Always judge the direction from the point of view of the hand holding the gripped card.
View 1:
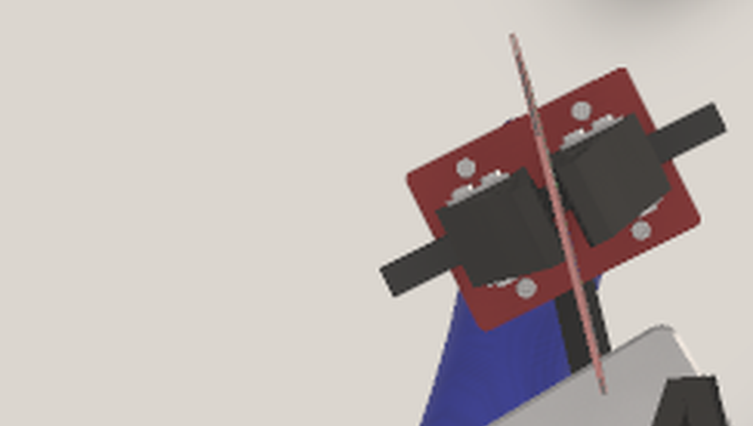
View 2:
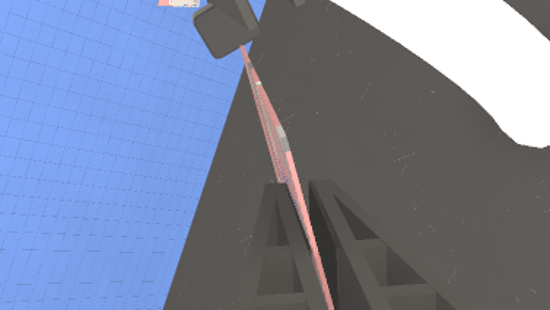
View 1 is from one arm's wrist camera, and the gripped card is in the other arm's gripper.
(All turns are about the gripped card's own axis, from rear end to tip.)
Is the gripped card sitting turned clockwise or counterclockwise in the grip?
Counterclockwise

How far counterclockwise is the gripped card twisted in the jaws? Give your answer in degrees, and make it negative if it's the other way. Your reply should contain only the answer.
12
